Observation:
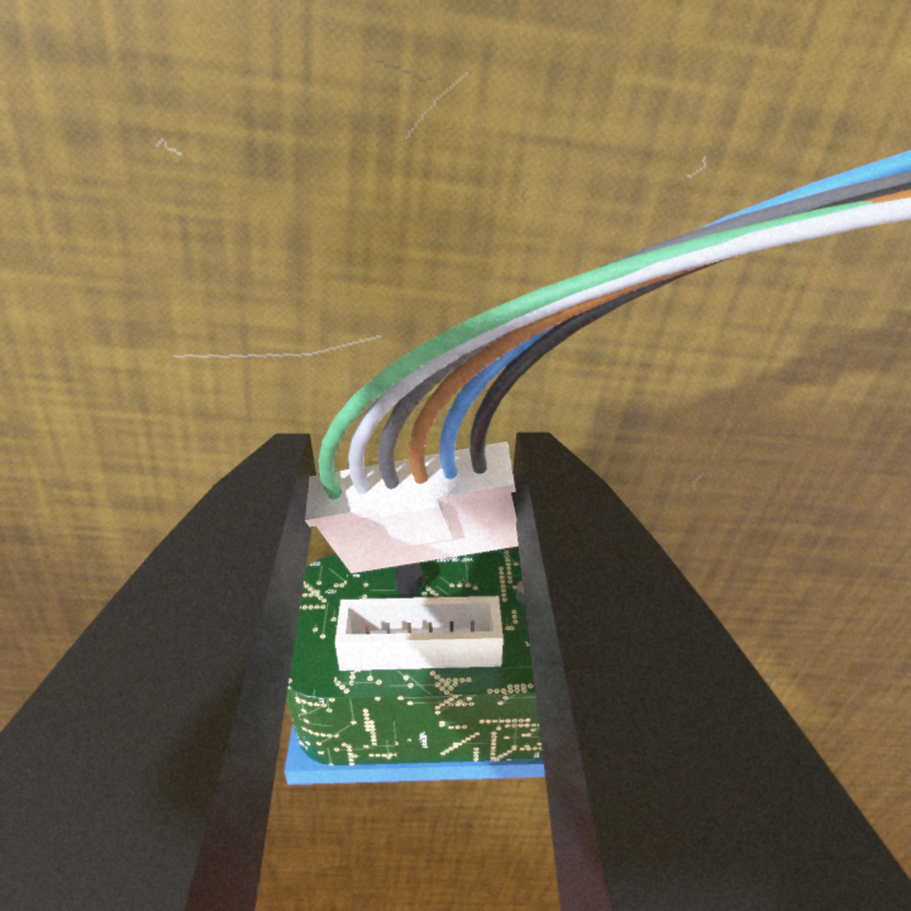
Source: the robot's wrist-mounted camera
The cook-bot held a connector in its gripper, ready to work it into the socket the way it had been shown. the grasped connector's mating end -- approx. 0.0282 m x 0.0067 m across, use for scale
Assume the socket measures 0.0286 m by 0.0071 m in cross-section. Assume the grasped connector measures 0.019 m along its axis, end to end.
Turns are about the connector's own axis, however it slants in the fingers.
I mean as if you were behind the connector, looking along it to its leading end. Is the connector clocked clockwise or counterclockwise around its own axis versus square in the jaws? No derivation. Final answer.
counterclockwise
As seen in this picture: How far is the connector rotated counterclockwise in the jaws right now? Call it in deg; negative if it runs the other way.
4
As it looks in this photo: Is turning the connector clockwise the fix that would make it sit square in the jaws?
yes
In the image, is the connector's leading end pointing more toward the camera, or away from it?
away
